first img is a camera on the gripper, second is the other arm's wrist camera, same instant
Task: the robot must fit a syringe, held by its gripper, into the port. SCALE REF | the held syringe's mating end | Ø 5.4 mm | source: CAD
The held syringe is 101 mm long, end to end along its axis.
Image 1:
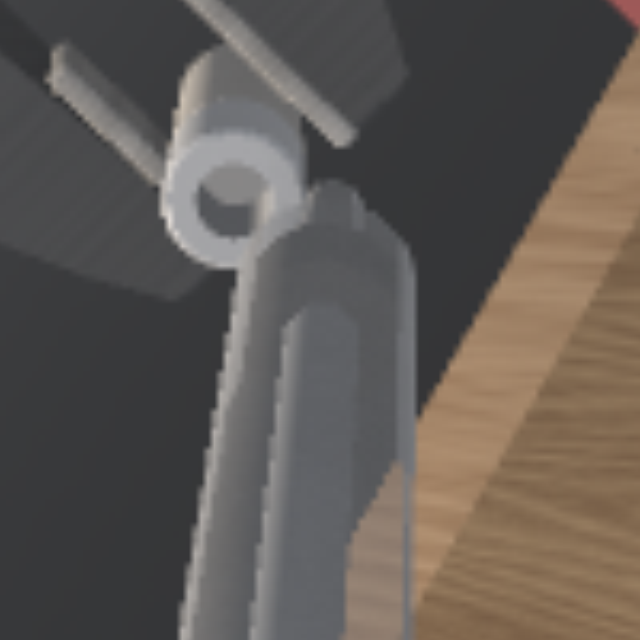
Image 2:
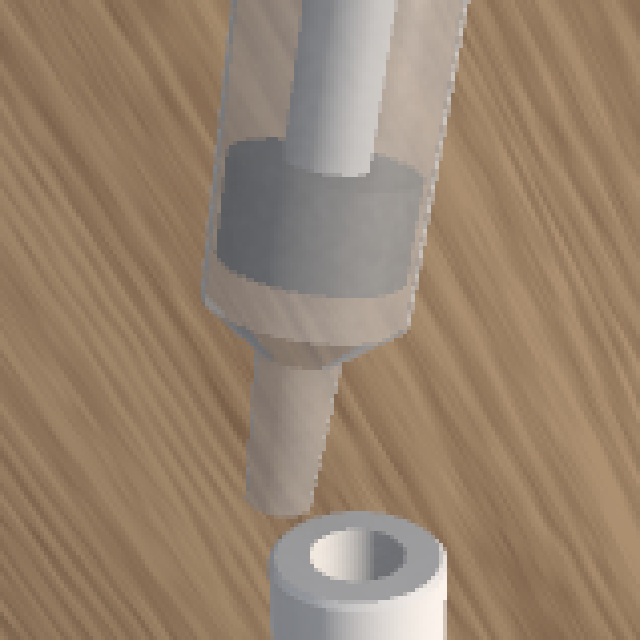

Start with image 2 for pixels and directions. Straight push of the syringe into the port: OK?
No. Tilt the syringe's tail end 9 degrees left and 4 degrees to the near side, pivoting on its tip. Move the syringe 5.0 mm right and 5.7 mm to the near side. Then guide it straight in.
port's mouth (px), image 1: [234, 201]
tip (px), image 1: [332, 206]
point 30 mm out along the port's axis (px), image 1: [227, 317]
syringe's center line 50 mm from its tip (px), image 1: [303, 558]
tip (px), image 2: [277, 501]
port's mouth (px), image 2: [357, 554]
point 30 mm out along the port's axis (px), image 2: [358, 51]
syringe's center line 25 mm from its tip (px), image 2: [334, 109]
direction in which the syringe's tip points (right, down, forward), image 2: [-0.15, 0.87, 0.47]
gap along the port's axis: 0.5 mm
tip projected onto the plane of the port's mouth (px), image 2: [277, 508]
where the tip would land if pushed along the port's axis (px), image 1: [332, 204]
